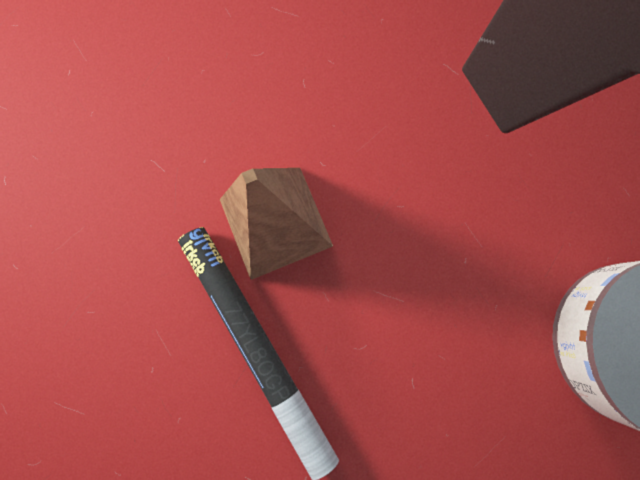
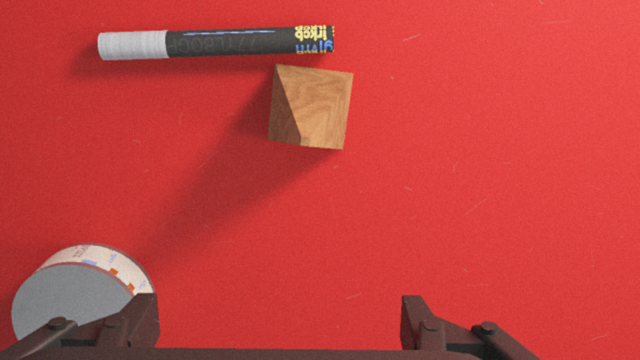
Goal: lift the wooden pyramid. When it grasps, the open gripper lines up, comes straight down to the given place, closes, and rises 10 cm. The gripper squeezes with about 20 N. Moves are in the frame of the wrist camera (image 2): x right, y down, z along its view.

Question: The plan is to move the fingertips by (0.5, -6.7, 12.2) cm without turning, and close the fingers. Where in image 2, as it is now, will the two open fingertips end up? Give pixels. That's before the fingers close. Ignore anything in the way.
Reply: (233, 129) and (376, 131)

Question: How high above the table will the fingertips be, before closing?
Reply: 7.3 cm

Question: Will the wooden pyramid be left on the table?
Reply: No.
